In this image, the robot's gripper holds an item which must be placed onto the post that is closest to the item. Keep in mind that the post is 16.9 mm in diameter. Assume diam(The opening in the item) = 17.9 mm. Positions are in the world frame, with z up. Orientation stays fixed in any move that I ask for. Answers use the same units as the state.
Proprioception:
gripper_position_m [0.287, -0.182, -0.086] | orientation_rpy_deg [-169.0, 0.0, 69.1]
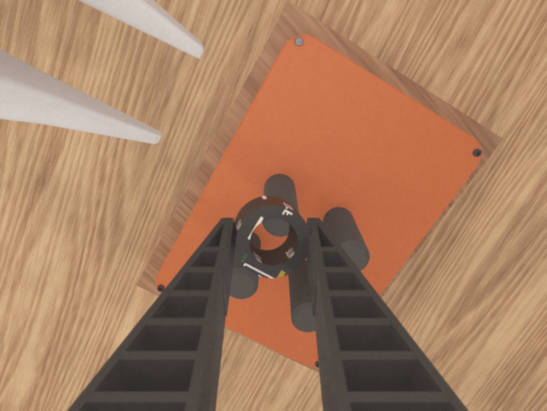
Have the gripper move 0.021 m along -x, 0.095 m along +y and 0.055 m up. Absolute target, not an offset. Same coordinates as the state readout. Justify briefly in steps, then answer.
Now at [0.287, -0.182, -0.086]
Move by [-0.021, 0.095, 0.055]
x: 0.287 - 0.021 = 0.266
y: -0.182 + 0.095 = -0.087
z: -0.086 + 0.055 = -0.031
So: [0.266, -0.087, -0.031]
